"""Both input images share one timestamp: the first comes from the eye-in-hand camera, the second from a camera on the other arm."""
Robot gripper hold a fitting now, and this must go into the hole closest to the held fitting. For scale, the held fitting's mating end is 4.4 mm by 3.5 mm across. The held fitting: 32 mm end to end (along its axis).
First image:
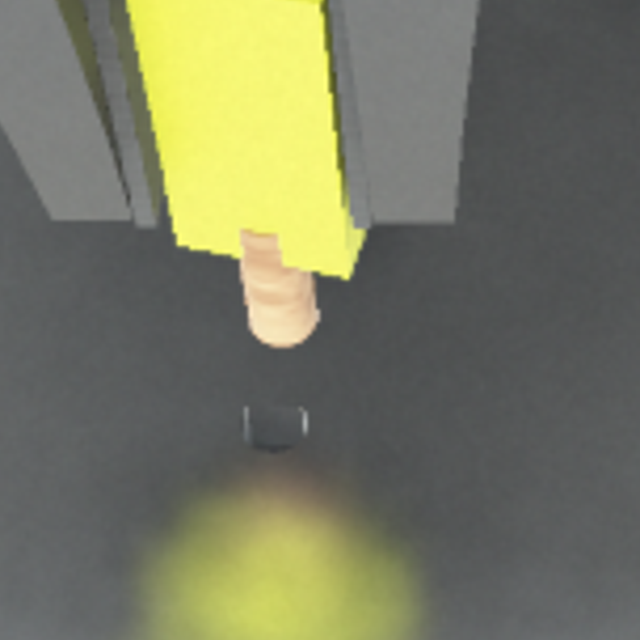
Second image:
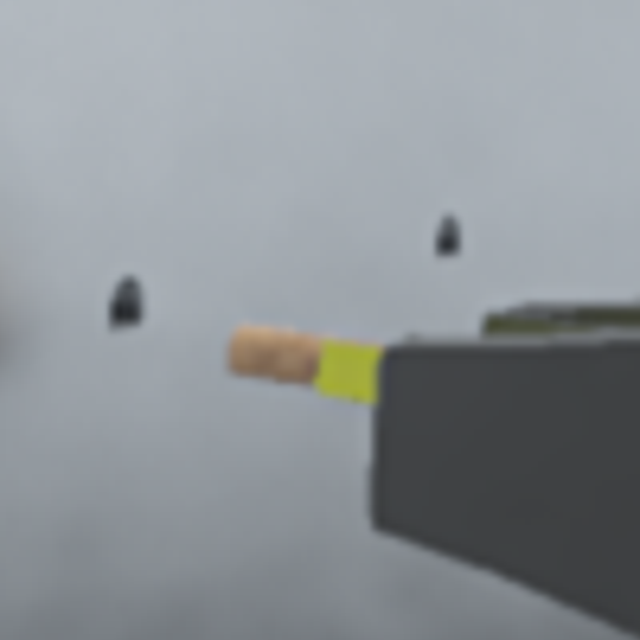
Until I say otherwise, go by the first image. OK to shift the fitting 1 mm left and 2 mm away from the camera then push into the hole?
No. That move goes the wrong way. Swing the fitting's tail end 4° right, pivoting on its tip. Roll it 13° counterclockwise, as seen from its tail end. Shift the fitting 1 mm left and 2 mm toward the camera. Then push it straight in.
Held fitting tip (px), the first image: (284, 319)
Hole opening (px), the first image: (273, 424)
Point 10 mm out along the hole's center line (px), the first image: (268, 338)
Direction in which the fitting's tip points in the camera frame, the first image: [0.02, 0.60, 0.80]
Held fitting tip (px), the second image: (240, 357)
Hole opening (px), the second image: (126, 309)
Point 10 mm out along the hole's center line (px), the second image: (253, 329)
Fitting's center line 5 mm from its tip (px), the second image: (307, 367)
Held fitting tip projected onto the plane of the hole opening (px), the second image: (118, 337)
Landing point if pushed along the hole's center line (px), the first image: (288, 402)
